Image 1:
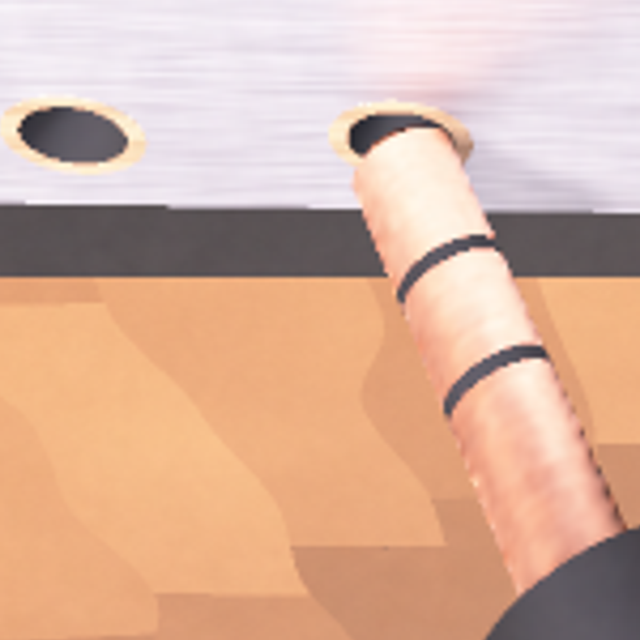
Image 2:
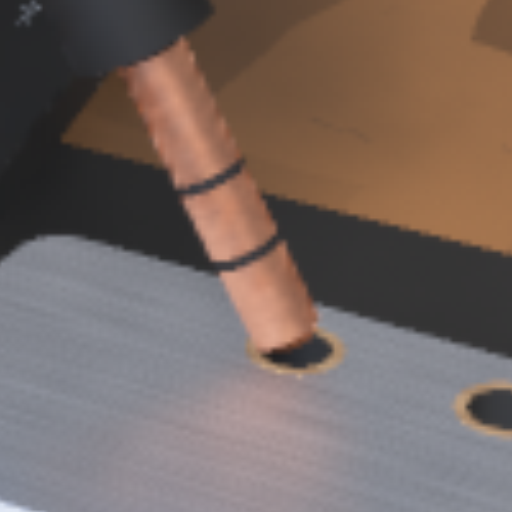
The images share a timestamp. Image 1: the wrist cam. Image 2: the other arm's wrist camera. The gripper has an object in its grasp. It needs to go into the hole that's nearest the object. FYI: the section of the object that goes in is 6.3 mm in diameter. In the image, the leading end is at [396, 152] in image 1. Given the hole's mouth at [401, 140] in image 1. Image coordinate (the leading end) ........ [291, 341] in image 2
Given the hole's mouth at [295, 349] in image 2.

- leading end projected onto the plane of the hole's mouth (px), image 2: [291, 353]
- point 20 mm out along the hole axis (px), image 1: [341, 474]
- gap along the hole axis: 1.2 mm
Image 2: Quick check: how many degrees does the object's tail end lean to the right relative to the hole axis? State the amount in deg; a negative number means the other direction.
-28
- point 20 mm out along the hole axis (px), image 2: [305, 149]
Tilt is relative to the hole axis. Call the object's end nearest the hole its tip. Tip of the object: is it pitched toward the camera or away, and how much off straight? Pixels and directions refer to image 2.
Toward, 11°
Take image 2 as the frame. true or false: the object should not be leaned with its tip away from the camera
false
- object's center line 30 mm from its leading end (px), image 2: [144, 41]
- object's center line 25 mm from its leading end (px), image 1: [555, 520]
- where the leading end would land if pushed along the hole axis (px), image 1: [399, 133]
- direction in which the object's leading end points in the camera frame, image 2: [0.41, 0.85, 0.32]
